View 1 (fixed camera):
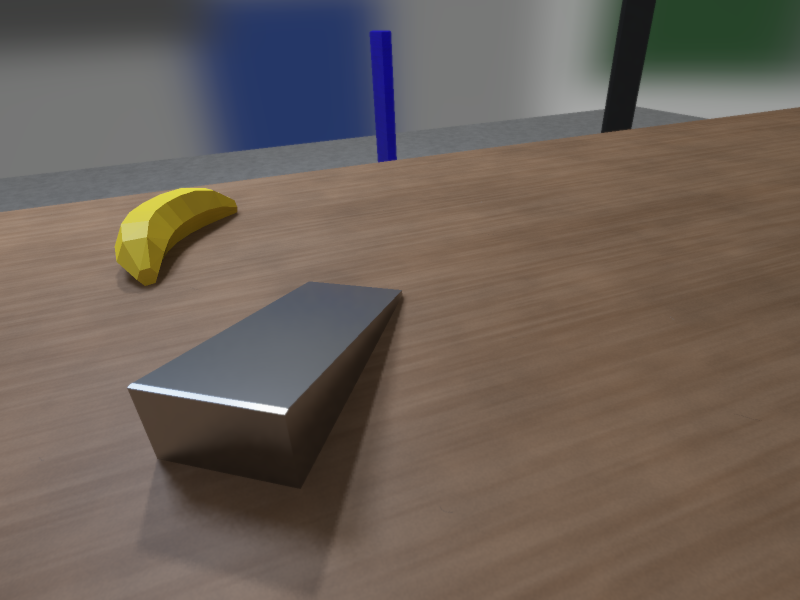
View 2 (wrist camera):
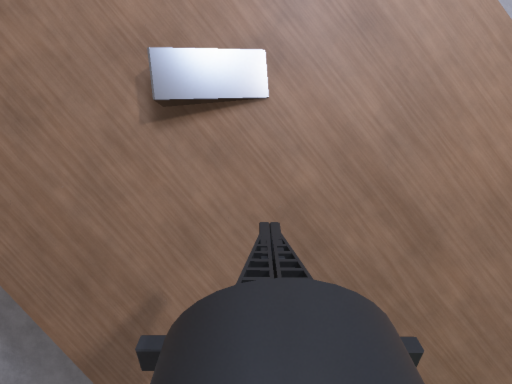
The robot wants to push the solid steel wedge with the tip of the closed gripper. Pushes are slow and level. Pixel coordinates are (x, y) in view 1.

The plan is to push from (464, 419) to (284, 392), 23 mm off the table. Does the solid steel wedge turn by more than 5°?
Yes
